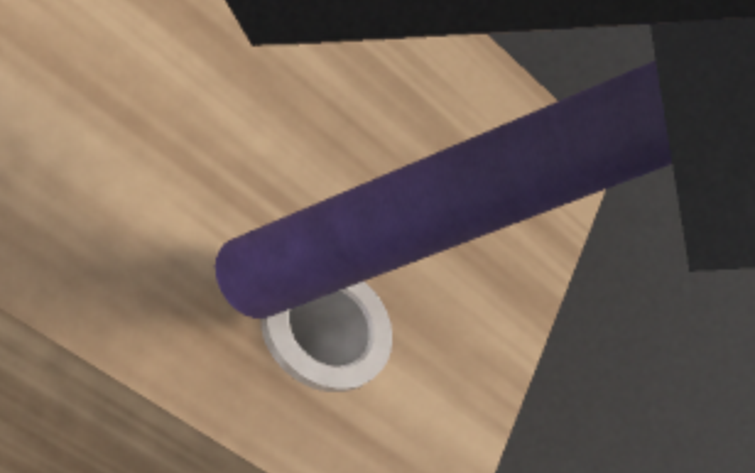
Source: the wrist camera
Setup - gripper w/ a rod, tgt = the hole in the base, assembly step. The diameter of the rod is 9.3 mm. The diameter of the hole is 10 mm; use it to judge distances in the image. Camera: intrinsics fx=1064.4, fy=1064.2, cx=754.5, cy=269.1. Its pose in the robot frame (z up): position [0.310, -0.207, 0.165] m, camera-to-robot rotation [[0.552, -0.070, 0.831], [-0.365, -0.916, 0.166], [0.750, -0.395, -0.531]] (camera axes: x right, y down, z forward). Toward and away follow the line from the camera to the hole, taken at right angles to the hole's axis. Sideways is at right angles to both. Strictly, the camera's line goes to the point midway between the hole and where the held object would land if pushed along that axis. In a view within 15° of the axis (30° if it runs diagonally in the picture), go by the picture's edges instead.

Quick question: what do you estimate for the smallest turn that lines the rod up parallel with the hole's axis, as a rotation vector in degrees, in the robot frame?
[-7, -13, 0]
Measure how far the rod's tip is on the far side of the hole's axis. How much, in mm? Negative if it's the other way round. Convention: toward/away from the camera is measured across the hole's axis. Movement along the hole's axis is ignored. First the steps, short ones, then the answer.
Tip at (251, 277), hole at (332, 324)
Gap along the axis ≈ 2.6 mm
Pushed straight in, it lands at (240, 287)
Its miss has a component of 45.3 px to the near side
Scale that way ≈ 7.51 px/mm
Offset = 45.3 / 7.51 = 6.0 mm
Answer: -6.0
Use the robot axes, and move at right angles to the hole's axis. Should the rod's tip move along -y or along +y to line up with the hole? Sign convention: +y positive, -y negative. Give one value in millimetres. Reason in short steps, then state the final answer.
Move toward the bottom of the picture ≈ 9.3 mm, along [0.45, -0.89, 0.00]
Move to the far side ≈ 6.0 mm, along [0.89, 0.45, 0.00]
y: 9.3 × -0.89 + 6.0 × 0.45 = -5.6 mm
Answer: -5.6
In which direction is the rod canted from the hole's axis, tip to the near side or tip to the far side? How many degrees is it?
9° to the near side
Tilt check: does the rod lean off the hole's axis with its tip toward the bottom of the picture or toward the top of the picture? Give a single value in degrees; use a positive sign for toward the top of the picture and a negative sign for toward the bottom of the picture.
+12
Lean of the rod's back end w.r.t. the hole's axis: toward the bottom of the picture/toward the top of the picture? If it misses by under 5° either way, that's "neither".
down
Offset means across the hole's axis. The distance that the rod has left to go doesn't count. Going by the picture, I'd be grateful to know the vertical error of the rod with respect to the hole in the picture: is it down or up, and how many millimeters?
Up, 9.3 mm
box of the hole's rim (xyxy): [291, 285, 370, 364]
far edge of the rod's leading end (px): (277, 259)
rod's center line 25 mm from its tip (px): (432, 205)
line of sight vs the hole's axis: 38°
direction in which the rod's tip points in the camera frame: [-0.89, 0.29, 0.35]
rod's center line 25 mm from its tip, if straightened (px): (381, 176)
